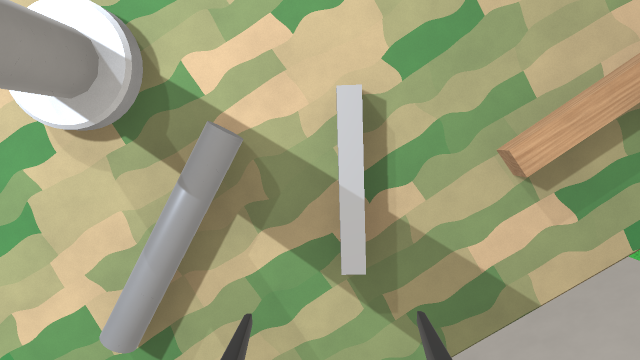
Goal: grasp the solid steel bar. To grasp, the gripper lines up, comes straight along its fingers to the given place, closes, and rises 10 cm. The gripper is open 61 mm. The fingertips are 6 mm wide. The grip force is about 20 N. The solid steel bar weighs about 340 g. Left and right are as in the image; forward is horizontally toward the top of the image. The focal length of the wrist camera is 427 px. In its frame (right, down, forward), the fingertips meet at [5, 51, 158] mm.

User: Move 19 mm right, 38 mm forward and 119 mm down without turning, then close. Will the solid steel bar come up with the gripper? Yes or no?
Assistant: No

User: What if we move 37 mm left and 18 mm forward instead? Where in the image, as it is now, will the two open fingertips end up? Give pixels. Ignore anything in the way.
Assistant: [152, 270] and [316, 267]

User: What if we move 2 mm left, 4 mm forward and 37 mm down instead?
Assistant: [262, 276] and [395, 274]
